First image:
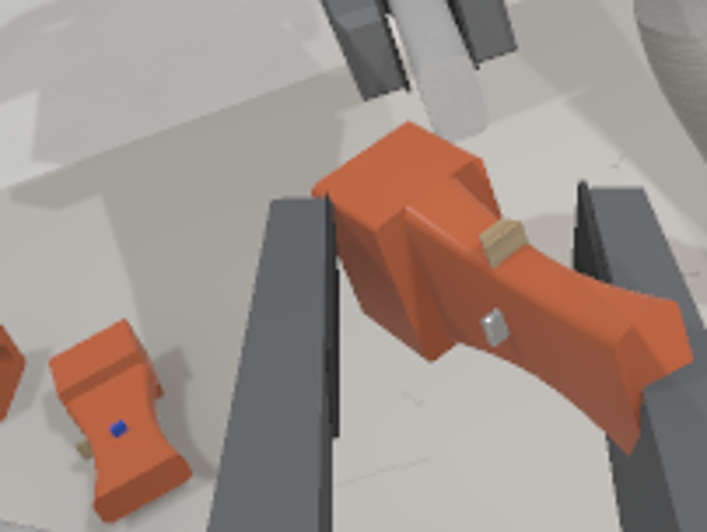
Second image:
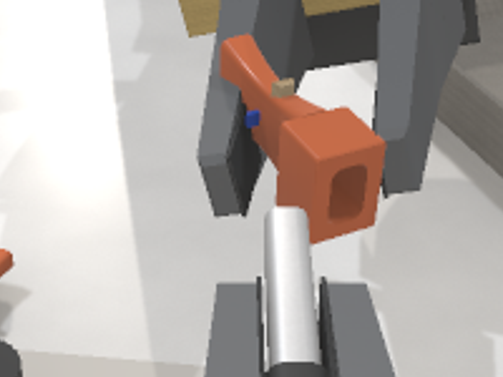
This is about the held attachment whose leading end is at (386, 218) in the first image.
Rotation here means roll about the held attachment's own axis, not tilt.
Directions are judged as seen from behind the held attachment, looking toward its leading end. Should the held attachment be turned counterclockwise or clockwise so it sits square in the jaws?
clockwise

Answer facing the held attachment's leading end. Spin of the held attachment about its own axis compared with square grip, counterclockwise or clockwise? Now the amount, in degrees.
20 degrees clockwise
